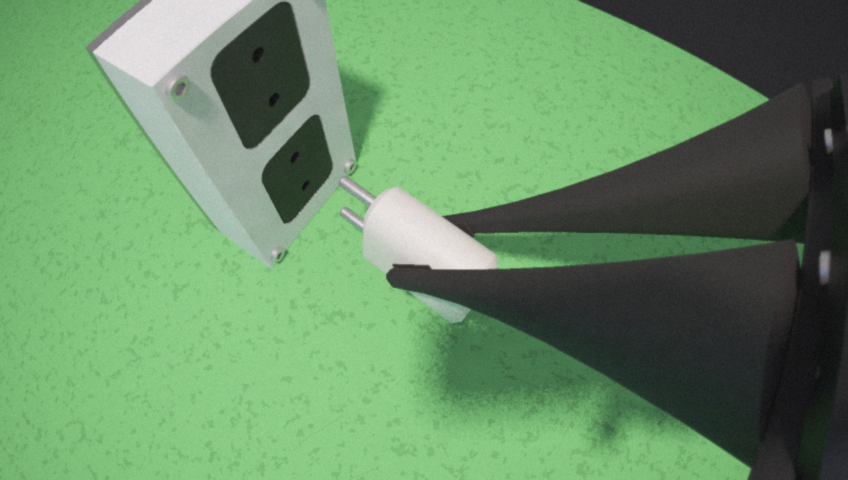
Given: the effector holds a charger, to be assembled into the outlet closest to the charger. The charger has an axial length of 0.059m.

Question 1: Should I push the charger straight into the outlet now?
No. Swing the charger's rear end 5 degrees toward the top of the picture, pivoting on its tip. Twist it 7 degrees counterclockwise, as seen from its rear end. Then slide it straight in.
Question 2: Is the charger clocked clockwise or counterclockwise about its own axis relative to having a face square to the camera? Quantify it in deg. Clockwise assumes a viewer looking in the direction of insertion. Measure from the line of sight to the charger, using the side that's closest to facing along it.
Clockwise, 27 degrees
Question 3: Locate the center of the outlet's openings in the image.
(300, 172)
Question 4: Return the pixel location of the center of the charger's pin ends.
(342, 196)
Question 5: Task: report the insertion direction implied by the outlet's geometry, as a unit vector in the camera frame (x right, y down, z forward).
[-0.84, -0.48, 0.24]
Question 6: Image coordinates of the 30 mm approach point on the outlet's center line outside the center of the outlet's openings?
(365, 209)
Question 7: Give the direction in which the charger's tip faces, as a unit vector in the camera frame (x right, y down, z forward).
[-0.80, -0.57, 0.22]
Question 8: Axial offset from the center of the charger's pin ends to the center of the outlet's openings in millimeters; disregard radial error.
20 mm
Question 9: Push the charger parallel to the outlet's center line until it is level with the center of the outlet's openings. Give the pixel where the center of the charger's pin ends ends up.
(300, 172)
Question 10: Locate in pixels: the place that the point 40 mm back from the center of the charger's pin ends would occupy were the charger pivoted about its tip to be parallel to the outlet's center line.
(438, 251)
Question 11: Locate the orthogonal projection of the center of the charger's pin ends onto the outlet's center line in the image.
(342, 196)
